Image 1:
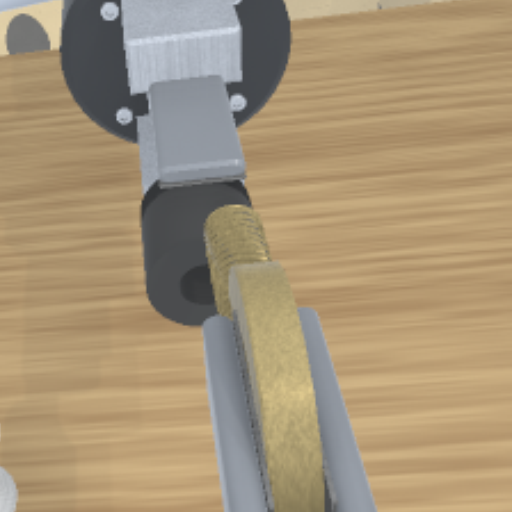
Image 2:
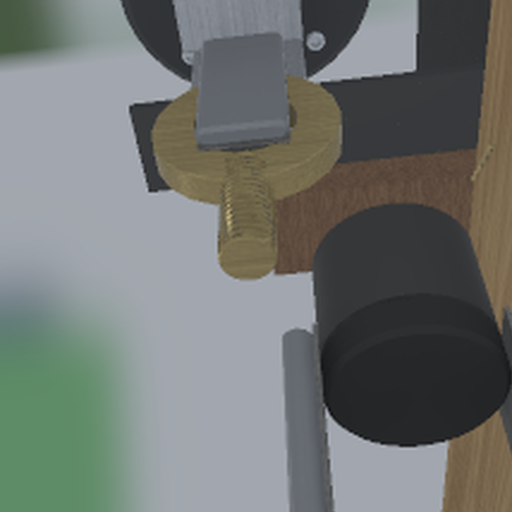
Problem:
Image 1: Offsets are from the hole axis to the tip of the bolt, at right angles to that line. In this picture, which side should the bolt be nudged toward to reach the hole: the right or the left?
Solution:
It should be nudged toward the left.
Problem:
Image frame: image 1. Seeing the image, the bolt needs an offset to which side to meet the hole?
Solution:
The left
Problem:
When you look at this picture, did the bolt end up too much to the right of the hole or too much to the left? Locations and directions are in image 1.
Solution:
right
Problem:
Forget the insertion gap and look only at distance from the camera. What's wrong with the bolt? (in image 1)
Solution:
Too close to the camera.
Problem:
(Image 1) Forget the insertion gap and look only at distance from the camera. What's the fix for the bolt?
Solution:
Move it away from the camera.
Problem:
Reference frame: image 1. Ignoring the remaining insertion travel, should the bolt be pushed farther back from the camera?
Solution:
Yes.
